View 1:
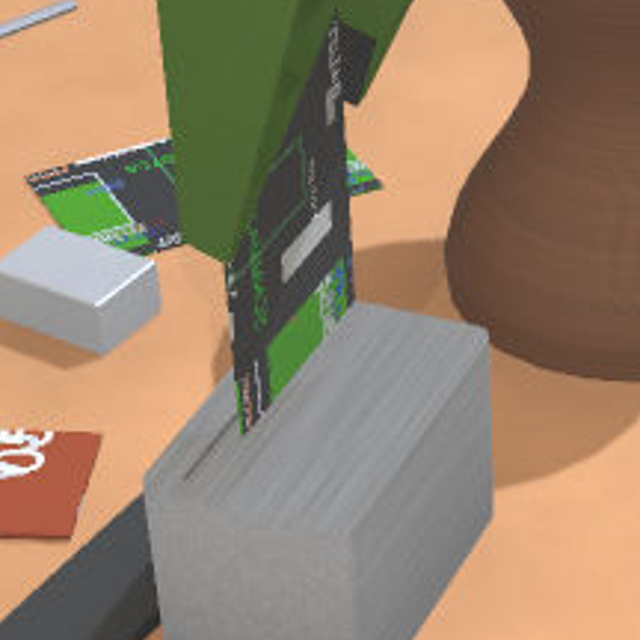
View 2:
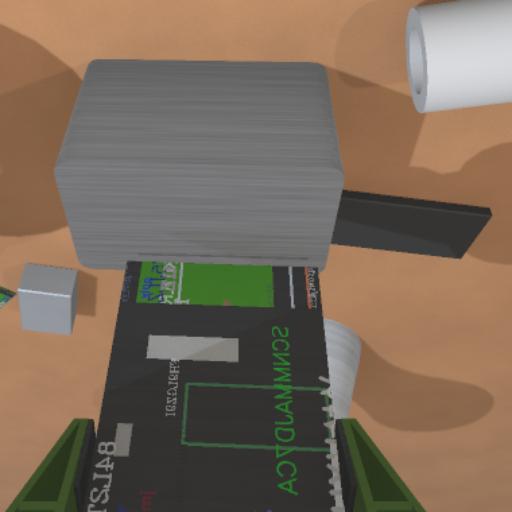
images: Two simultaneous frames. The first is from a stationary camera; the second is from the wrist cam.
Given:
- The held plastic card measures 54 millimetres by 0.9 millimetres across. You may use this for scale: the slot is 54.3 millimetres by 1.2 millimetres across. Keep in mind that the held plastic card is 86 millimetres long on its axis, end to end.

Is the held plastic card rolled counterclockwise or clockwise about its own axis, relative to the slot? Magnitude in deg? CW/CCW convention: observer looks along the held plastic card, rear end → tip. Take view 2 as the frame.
clockwise, 1°
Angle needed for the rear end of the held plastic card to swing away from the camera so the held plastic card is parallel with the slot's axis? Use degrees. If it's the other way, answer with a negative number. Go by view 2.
0
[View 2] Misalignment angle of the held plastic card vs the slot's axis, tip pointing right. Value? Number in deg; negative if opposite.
0
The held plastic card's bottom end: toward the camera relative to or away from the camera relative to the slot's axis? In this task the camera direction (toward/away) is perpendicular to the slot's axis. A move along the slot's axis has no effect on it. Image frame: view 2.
toward
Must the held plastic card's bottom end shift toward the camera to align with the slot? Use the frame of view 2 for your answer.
no
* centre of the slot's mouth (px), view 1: x=241, y=408
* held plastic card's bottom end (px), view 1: x=299, y=367
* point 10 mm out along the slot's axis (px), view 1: x=237, y=369
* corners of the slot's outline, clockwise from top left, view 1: x=290, y=344, x=295, y=345, x=189, y=477, x=184, y=476
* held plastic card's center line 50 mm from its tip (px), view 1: x=283, y=155
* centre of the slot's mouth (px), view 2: x=222, y=256
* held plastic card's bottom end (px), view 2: x=221, y=264
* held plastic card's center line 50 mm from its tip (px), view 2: x=215, y=444
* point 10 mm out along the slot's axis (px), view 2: x=221, y=282
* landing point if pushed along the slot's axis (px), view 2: x=223, y=225
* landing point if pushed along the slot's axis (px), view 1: x=304, y=423
